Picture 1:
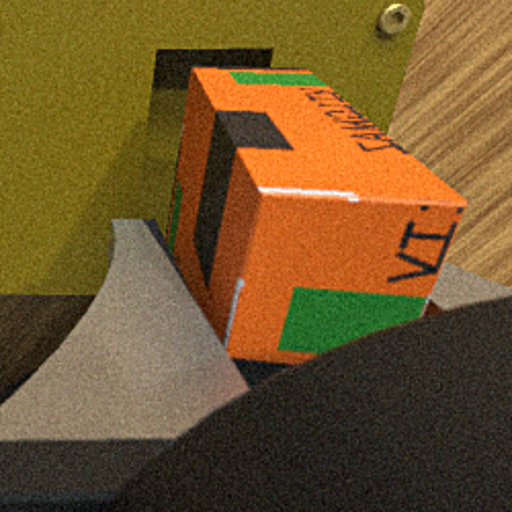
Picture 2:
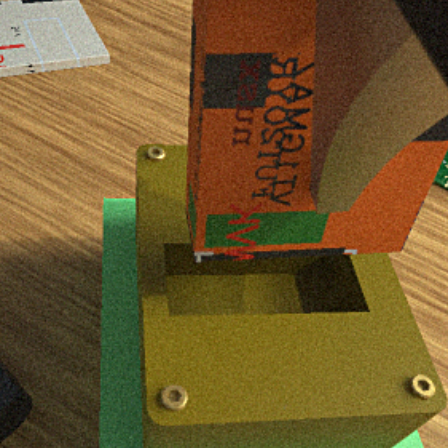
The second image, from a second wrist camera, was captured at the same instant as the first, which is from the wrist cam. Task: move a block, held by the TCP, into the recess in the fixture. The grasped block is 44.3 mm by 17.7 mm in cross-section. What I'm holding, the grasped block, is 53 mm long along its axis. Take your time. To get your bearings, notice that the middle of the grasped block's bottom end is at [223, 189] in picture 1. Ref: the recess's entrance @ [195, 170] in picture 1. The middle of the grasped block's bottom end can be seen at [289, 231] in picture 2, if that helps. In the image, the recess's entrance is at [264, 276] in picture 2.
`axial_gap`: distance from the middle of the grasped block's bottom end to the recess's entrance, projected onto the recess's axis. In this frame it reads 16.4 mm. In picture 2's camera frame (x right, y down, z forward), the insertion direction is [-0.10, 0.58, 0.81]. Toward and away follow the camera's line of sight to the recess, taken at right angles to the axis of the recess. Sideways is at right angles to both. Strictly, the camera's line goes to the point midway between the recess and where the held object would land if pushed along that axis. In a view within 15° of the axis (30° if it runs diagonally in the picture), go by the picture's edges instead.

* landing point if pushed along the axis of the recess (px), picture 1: [196, 161]
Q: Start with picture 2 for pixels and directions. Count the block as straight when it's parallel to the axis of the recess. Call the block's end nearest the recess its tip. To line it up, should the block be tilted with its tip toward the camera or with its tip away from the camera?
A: Tilt it 7° with its tip away from the camera.
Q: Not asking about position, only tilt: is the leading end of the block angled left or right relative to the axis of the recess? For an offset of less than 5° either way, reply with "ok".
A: right
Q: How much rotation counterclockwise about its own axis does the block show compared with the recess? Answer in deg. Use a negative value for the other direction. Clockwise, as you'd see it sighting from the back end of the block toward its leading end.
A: 1
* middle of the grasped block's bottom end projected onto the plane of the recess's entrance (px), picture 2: [271, 276]
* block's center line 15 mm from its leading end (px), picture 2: [302, 171]
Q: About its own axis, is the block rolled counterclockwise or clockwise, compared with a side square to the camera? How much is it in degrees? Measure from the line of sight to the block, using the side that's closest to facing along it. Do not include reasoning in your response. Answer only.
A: counterclockwise, 22°
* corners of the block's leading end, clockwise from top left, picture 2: [185, 210], [370, 203], [400, 253], [194, 263]
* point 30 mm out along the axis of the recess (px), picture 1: [249, 230]
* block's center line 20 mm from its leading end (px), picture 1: [245, 241]
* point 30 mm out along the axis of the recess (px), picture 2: [297, 184]
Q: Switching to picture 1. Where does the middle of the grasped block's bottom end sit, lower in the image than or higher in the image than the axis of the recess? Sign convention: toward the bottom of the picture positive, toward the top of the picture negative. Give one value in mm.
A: -2.0
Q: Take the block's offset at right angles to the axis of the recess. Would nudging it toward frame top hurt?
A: Yes
